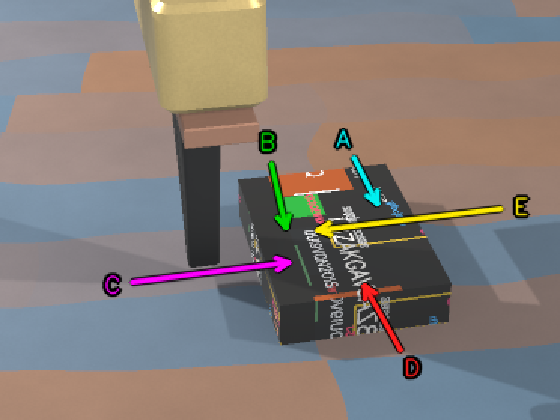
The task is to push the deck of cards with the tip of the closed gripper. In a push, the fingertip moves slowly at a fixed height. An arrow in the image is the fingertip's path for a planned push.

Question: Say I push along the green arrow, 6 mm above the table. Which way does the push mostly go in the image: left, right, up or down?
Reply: down

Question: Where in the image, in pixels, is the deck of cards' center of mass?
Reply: [337, 246]

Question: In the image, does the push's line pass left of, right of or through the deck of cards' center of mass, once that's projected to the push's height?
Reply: Left of it

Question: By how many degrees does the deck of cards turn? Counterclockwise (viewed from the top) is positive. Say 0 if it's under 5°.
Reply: 10
